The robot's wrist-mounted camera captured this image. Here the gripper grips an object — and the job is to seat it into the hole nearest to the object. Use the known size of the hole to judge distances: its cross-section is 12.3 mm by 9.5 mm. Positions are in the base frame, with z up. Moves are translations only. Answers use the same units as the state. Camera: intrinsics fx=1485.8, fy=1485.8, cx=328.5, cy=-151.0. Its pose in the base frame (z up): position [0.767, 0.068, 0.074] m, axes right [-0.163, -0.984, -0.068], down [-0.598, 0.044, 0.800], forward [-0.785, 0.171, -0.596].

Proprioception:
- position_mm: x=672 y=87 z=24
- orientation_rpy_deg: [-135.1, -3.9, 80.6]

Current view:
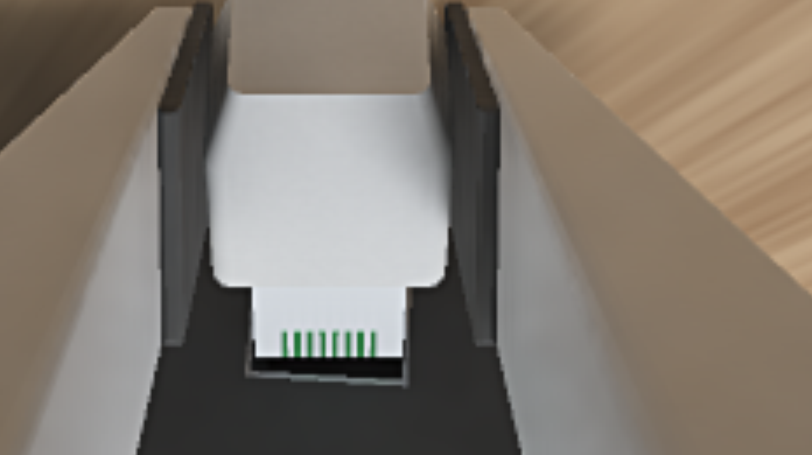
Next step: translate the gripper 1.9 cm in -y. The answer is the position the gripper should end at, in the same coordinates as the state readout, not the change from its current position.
x=672 y=68 z=24

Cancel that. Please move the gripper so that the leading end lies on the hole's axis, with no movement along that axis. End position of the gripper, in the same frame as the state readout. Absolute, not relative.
x=672 y=87 z=24
